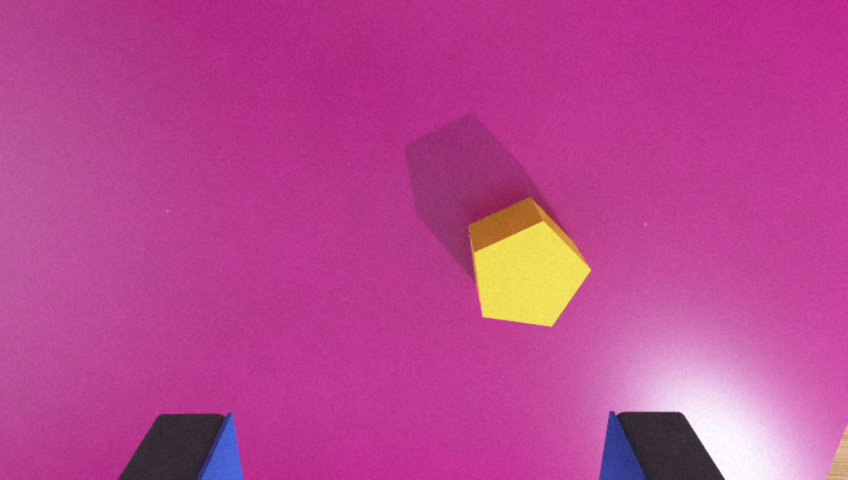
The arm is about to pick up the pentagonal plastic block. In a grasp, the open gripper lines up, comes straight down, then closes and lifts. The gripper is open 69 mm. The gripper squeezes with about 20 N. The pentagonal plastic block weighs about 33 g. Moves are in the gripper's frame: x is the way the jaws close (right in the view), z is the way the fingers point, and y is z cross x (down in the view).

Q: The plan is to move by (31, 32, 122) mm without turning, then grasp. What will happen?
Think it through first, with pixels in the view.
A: Open fingertips: (413, 295) and (581, 295)
Their height above the table: 15 mm
Way in: clear.
The fingers overlap it by 13 mm from their tips.
Width at the pads: 36 mm
Once gripped, the pads press on it about 20° from head-on.
Weight: about 33 g
Center of mass: (522, 263), 13 mm horizontally from the middle of where it's gripped
The pads can hold that.
Answer: It's held firmly, and lifts cleanly.

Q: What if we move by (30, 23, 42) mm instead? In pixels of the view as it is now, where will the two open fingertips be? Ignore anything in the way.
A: (403, 406) and (654, 405)

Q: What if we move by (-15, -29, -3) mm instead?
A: (121, 332) and (541, 331)

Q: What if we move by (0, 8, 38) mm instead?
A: (286, 371) and (554, 370)

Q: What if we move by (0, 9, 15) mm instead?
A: (264, 439) and (577, 437)

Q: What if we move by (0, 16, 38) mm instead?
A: (289, 397) and (552, 395)
